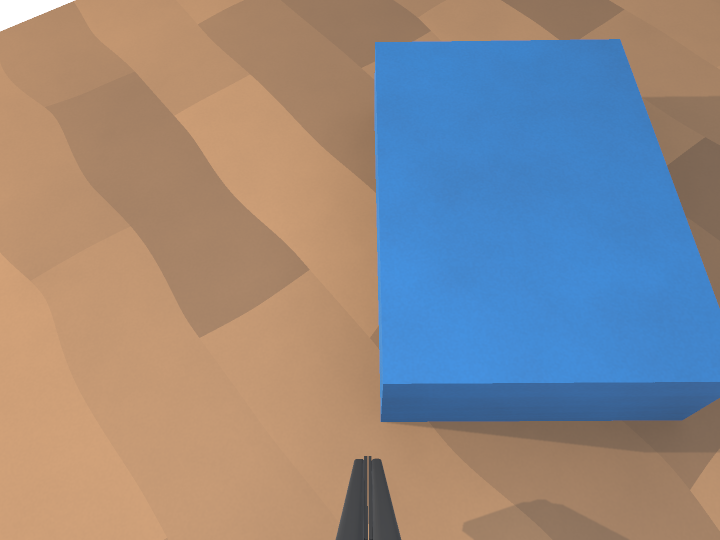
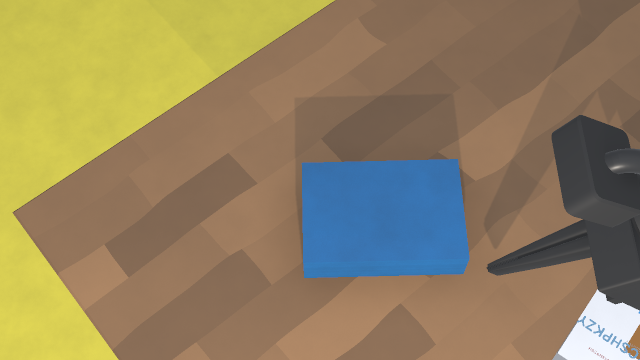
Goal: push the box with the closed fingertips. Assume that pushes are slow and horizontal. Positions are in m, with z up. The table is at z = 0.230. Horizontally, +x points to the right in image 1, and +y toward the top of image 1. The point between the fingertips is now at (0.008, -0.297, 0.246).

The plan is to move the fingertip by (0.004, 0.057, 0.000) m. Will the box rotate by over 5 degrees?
Yes

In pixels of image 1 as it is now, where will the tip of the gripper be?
(380, 269)

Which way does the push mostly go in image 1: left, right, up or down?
up

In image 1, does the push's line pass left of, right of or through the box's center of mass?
Left of it
